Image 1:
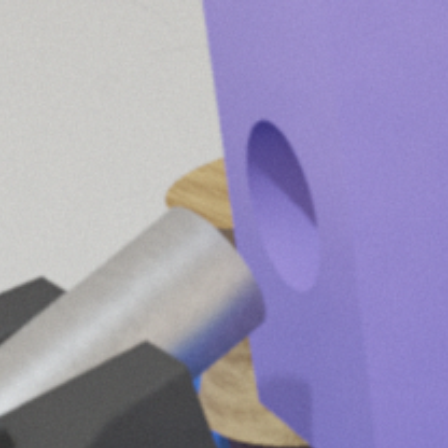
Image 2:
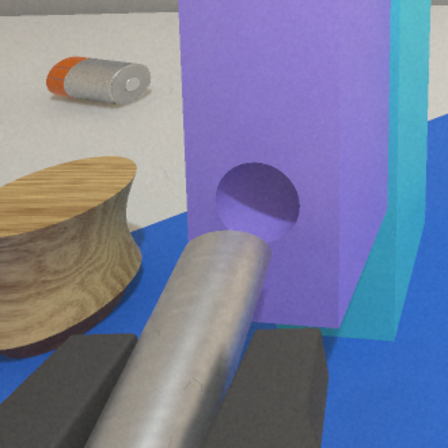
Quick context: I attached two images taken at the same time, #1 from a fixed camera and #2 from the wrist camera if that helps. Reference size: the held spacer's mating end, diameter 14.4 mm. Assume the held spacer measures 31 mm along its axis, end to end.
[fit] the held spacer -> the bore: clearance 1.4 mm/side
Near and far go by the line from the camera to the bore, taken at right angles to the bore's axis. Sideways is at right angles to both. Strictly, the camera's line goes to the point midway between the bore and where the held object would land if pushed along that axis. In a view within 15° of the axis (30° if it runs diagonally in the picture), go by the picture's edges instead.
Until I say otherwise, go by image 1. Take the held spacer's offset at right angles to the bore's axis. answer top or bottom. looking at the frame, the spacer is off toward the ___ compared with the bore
bottom
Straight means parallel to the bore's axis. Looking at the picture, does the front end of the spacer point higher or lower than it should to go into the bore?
higher
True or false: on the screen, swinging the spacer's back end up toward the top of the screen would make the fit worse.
False
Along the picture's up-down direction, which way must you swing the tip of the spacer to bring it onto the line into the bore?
Downward
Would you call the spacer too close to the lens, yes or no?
No
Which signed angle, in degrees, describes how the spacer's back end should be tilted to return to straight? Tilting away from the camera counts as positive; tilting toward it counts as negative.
+4°
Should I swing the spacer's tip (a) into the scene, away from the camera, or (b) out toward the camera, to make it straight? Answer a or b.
b
